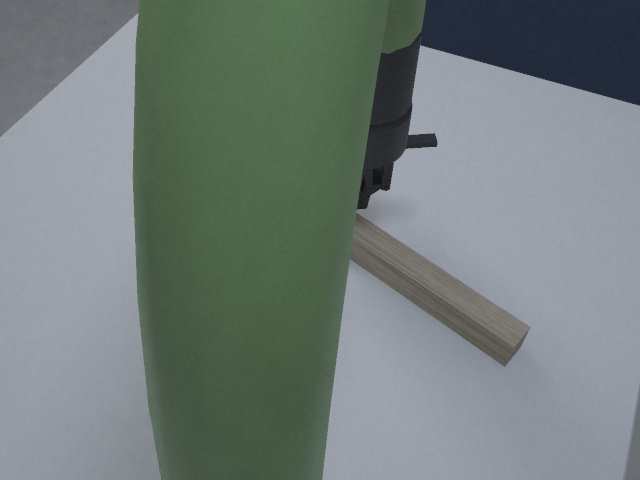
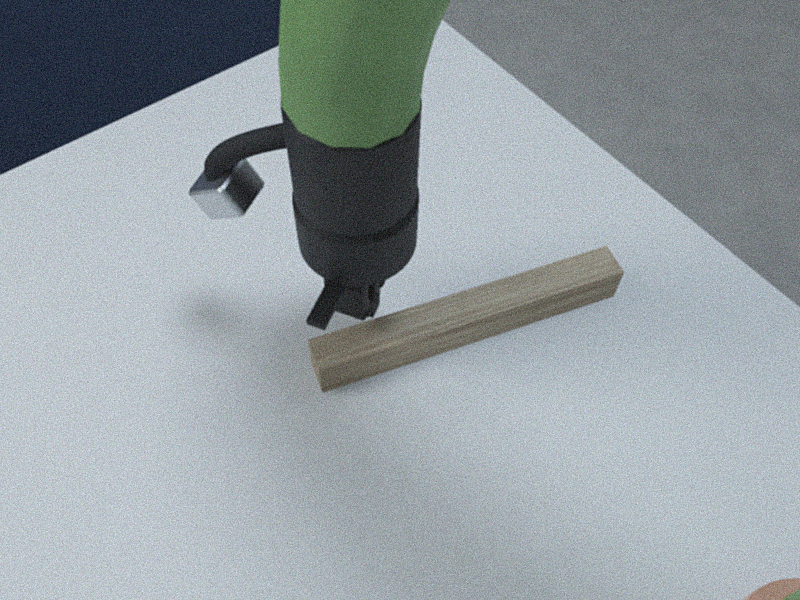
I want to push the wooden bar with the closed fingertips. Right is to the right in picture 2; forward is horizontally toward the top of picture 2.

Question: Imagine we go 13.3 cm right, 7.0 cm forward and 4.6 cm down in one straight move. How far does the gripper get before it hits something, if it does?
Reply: About 2.5 cm
